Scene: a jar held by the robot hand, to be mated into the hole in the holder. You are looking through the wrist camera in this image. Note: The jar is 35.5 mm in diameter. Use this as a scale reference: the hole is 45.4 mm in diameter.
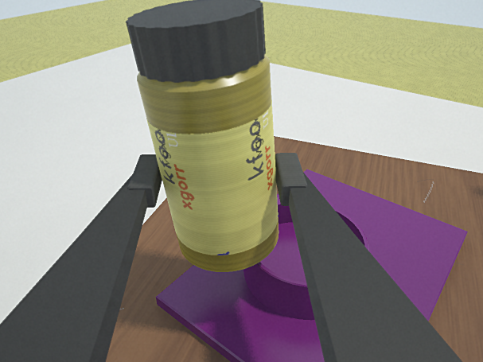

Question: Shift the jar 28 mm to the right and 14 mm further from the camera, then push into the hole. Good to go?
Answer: No. Swing the jar's top 6° to the right, pivoting on its leading end. Then make that move, and slide it straight in.
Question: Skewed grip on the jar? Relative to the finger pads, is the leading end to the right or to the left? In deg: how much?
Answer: 6° right
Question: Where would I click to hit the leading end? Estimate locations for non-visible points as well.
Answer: (229, 238)
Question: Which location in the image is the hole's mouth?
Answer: (305, 237)
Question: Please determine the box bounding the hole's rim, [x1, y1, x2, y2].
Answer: [248, 202, 364, 282]
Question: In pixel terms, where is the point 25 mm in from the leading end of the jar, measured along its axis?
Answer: (220, 180)
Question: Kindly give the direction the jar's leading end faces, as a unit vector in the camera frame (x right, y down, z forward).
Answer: [0.10, 0.82, 0.56]
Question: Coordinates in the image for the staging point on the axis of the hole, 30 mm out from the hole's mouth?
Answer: (314, 174)
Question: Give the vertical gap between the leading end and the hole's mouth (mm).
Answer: 10
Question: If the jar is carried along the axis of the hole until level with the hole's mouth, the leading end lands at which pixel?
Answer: (229, 257)
